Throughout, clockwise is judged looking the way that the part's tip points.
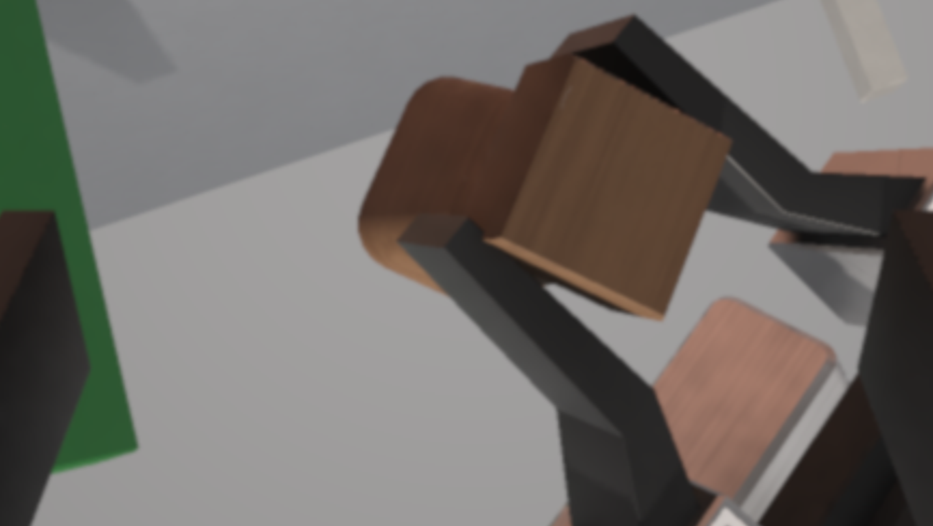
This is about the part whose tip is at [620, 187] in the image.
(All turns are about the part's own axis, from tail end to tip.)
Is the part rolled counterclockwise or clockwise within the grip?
Clockwise
